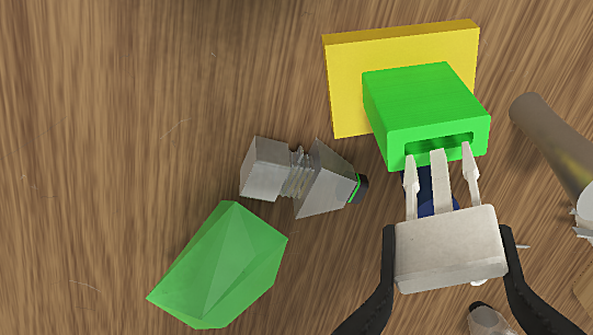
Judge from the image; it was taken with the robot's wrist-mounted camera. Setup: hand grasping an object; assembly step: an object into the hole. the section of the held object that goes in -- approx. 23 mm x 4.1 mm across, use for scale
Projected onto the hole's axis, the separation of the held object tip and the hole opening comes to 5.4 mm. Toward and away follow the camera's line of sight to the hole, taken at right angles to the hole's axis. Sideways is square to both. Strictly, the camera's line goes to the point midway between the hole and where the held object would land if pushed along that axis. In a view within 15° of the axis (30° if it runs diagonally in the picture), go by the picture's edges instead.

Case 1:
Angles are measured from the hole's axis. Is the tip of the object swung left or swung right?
It's swung right.
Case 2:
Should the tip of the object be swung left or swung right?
It should be swung left.
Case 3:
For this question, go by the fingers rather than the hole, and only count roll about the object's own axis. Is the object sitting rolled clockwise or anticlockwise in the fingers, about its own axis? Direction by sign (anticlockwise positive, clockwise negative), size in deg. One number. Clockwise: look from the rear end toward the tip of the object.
+17
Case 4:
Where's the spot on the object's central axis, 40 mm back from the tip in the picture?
x=448, y=253
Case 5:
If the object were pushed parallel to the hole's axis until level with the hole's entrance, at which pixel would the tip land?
x=432, y=143
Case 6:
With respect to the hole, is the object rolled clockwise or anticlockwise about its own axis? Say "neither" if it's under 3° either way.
anticlockwise
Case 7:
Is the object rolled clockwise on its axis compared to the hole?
no
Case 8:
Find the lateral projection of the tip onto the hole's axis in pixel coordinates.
x=445, y=153
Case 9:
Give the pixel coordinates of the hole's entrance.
x=439, y=143
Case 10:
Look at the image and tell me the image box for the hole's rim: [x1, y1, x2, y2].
[404, 130, 474, 156]
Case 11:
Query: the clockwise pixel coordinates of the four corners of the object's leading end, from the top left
x=405, y=155, x=468, y=140, x=470, y=150, x=409, y=165
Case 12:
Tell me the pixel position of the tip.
x=438, y=153
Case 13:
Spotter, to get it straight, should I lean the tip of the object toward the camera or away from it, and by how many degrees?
Toward the camera, 7°
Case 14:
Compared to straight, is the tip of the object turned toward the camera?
No
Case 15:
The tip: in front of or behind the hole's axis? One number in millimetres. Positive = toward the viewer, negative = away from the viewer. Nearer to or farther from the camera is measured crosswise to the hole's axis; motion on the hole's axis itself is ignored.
+2
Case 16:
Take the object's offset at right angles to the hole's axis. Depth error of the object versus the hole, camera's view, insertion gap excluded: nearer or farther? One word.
nearer
